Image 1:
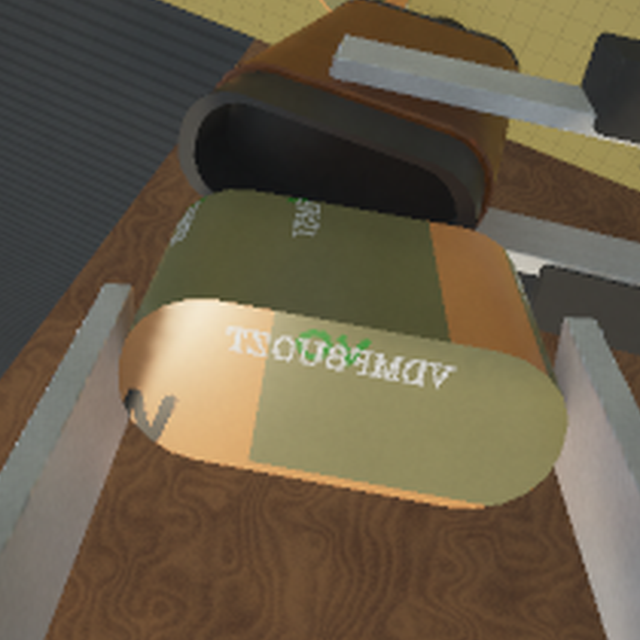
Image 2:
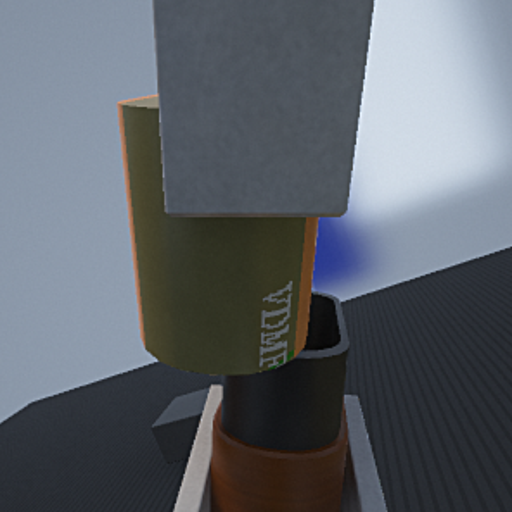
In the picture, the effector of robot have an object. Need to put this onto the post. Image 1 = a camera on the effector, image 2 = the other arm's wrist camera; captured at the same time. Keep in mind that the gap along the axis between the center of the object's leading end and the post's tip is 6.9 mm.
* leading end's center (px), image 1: [342, 276]
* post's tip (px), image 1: [319, 185]
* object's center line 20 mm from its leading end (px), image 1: [340, 349]
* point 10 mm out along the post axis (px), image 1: [301, 207]
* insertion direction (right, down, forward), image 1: [0.33, -0.34, 0.88]
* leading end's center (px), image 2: [233, 285]
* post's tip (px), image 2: [291, 313]
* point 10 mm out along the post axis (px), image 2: [294, 266]
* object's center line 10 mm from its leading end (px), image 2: [234, 235]
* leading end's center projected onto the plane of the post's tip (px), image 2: [232, 320]
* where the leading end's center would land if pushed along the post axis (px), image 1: [352, 258]
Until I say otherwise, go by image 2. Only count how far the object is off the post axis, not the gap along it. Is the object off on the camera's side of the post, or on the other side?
the camera's side
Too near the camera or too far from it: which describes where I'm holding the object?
Too near the camera.
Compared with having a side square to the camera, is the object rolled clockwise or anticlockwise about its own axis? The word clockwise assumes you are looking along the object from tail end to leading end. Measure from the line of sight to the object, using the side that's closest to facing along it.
clockwise
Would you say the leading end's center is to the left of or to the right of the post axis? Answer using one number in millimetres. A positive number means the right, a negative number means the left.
-12
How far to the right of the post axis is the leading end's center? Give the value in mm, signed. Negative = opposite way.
-12
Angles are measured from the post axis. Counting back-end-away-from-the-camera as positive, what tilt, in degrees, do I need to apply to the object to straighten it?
14 degrees
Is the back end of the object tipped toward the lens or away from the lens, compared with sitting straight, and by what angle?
Toward the lens, 14°
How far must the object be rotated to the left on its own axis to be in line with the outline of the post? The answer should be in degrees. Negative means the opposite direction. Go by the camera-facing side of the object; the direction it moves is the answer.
+6
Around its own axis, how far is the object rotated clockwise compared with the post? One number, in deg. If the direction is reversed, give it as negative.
-6
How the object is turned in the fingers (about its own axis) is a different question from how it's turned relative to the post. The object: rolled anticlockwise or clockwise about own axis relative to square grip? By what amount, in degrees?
7° clockwise
